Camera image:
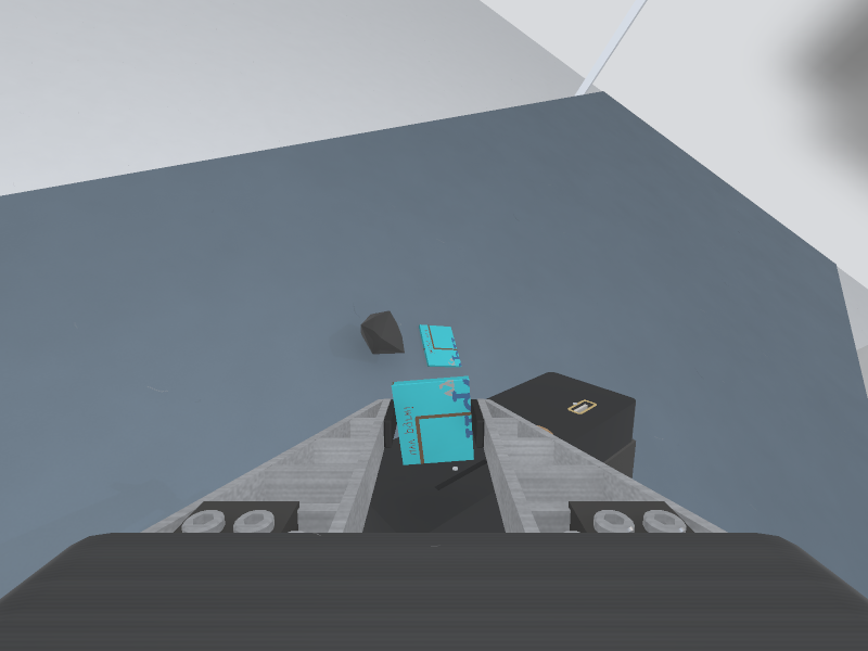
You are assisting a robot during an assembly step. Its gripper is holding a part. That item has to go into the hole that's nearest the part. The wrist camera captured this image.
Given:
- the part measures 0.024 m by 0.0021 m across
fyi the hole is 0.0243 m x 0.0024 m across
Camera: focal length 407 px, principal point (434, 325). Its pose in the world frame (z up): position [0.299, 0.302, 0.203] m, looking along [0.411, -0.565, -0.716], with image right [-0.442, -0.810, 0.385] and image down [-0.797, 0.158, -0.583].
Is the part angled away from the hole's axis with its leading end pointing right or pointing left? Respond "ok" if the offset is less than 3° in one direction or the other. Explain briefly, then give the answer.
Leading end at (438, 460)
30 mm back along its center line: (430, 385)
If it were straight, that would be at (434, 379)
The difference has a component of 3.9 px left
At about 3.16 px/mm, that's 3.9 / 3.16 = 1.2 mm
Its rear end leans asin(1.2 / 30) = 2° that way, so its leading end points right
=> ok
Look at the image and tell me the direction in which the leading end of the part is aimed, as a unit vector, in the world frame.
[-0.60, -0.15, -0.79]
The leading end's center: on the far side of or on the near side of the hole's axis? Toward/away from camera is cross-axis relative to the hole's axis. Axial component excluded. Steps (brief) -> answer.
Leading end at (438, 460), hole at (462, 474)
Gap along the axis ≈ 10.1 mm
Pushed straight in, it lands at (439, 485)
Its miss has a component of 11.2 px to the near side
Scale that way ≈ 1.8 px/mm
Offset = 11.2 / 1.8 = 6.2 mm
=> Near side
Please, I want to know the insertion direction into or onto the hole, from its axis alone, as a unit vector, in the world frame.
[-0.67, -0.04, -0.74]
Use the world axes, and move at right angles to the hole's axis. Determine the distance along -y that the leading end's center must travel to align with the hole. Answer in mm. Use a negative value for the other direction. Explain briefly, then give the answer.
Move right ≈ 8.3 mm, along [-0.42, -0.80, 0.43]
Move to the far side ≈ 6.2 mm, along [0.61, -0.60, -0.52]
y: 8.3 × -0.8 + 6.2 × -0.6 = -10.4 mm
=> 10.4
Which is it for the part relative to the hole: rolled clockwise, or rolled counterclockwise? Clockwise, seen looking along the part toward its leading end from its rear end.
Clockwise
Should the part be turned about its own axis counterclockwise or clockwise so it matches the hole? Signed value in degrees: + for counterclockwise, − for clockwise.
38
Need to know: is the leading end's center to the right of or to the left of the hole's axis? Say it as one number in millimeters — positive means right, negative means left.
-8.3
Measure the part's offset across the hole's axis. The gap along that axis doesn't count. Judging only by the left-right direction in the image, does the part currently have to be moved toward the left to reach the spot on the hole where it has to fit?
No
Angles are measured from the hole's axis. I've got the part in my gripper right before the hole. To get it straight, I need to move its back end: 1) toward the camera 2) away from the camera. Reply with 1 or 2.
2
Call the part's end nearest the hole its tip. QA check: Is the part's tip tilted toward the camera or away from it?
The tip is tilted 8° away from the camera.
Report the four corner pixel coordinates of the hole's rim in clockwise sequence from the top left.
(434, 487), (484, 459), (488, 462), (438, 490)
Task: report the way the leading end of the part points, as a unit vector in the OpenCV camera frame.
[0.09, 0.91, 0.41]
